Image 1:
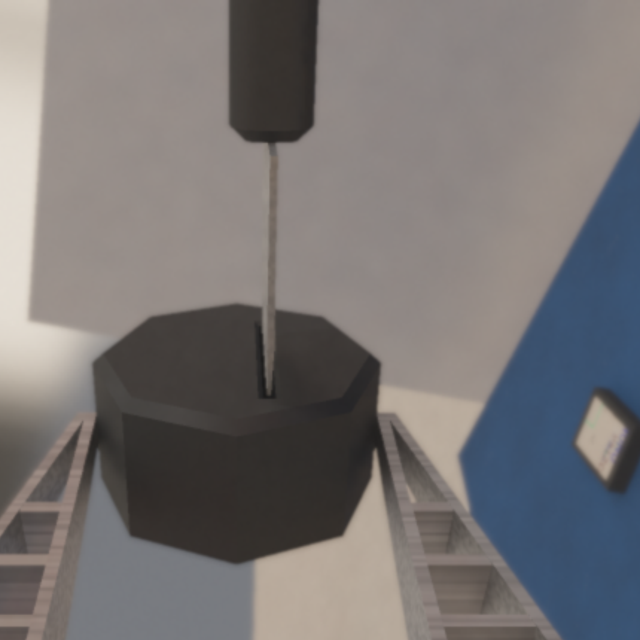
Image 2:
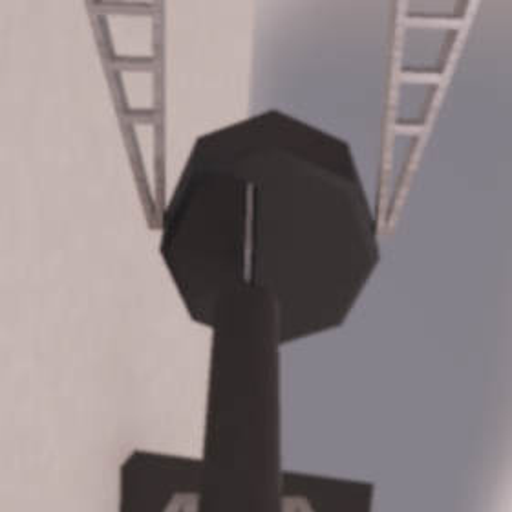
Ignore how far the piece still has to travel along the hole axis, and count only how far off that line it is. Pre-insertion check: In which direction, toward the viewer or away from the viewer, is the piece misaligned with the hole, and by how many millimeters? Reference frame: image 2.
Toward the viewer, 4.9 mm
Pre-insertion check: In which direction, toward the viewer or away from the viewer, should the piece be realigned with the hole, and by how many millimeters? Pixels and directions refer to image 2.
Away from the viewer, 4.9 mm
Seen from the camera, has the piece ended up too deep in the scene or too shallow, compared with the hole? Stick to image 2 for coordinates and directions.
Too shallow
